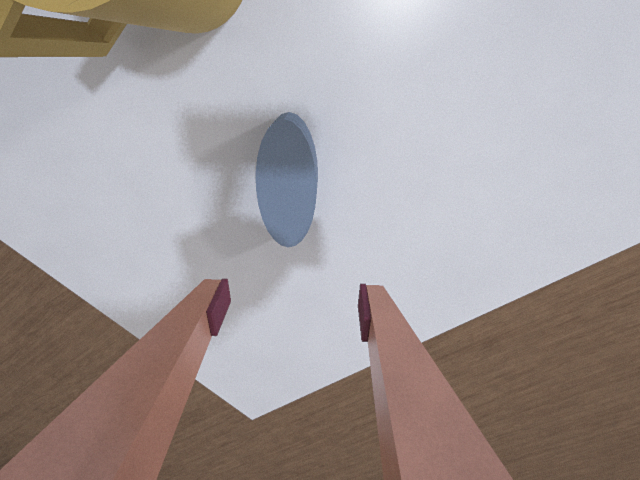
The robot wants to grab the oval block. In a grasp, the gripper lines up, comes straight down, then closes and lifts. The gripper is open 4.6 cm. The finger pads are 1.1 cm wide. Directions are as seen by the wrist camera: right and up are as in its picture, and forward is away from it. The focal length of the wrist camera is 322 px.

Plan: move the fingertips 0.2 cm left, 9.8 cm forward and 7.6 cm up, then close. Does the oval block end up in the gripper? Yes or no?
No

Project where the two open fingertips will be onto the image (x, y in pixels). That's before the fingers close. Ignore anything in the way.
(268, 152) and (338, 154)

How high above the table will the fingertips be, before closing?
0.2 cm
